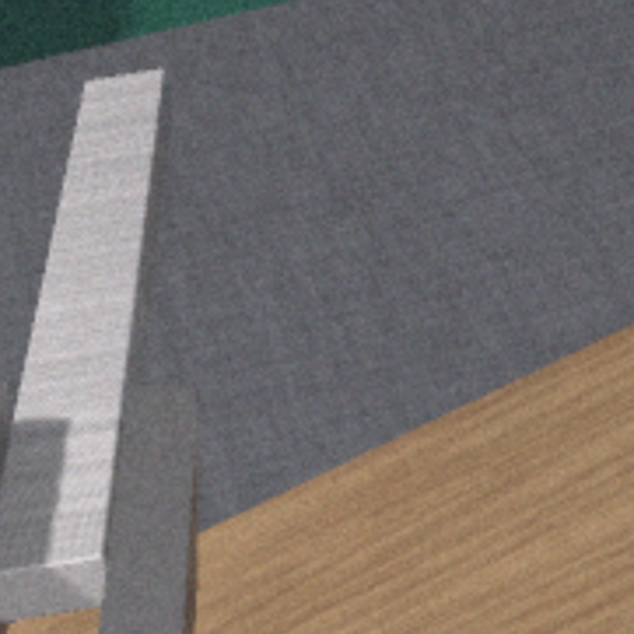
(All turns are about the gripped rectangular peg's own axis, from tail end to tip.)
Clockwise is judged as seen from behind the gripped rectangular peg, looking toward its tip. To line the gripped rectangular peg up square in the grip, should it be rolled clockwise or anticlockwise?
Clockwise
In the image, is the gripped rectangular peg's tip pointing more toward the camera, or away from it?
Away
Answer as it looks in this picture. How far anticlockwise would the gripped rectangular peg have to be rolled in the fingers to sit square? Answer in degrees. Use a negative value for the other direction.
-13
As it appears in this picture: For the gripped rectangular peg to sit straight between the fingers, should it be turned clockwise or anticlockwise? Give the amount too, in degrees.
Clockwise, 13°
